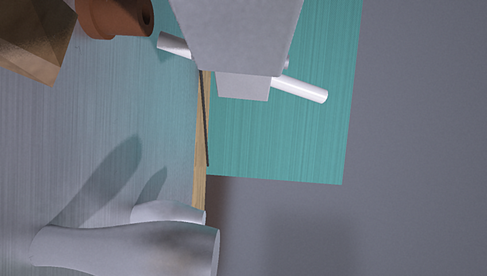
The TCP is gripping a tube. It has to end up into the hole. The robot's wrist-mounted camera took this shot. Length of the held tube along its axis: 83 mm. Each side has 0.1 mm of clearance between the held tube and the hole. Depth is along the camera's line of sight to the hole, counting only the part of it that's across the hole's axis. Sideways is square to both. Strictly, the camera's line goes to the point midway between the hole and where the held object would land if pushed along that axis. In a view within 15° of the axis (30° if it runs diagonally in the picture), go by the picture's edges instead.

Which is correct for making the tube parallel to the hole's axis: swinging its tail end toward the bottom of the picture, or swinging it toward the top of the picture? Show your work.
Tip at (159, 39)
50 mm back along its center line: (264, 75)
If it were straight, that would be at (274, 45)
The difference has a component of 33.0 px toward the bottom of the picture
At about 2.29 px/mm, that's 33.0 / 2.29 = 14.4 mm
Its tail end leans asin(14.4 / 50) = 17° that way, so its tip points toward the top of the picture
So: up

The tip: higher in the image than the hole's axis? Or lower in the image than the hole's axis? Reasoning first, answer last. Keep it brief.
Tip at (159, 39), hole at (146, 14)
Gap along the axis ≈ 1.4 mm
Pushed straight in, it lands at (156, 39)
Its miss has a component of 24.0 px toward the bottom of the picture
Scale that way ≈ 2.63 px/mm
Offset = 24.0 / 2.63 = 9.1 mm
So: lower

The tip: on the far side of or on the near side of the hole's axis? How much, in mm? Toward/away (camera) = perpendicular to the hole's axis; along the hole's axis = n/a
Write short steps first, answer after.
Tip at (159, 39), hole at (146, 14)
Gap along the axis ≈ 1.4 mm
Pushed straight in, it lands at (156, 39)
Its miss has a component of 8.0 px to the far side
Scale that way ≈ 0.96 px/mm
Offset = 8.0 / 0.96 = 8.3 mm
So: 8.3 mm to the far side

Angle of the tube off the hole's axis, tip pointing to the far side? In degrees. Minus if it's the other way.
-11

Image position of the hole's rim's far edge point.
(150, 15)

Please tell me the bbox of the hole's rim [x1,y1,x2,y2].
[141, 3, 150, 25]
